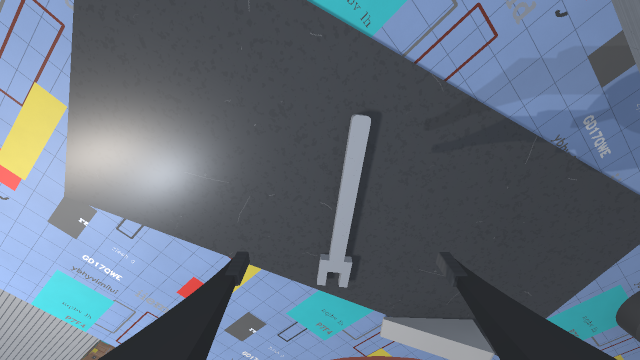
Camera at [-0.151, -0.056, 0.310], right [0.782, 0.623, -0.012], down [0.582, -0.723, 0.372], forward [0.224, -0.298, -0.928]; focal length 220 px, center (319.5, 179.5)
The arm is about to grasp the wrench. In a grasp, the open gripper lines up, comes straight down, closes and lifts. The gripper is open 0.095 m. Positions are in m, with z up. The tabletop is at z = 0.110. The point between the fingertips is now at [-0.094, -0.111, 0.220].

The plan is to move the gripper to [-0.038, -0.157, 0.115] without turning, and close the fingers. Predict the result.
It's held firmly, and lifts cleanly.

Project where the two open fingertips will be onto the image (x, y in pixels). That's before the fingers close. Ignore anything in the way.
[301, 241] and [390, 242]

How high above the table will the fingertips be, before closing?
0.005 m
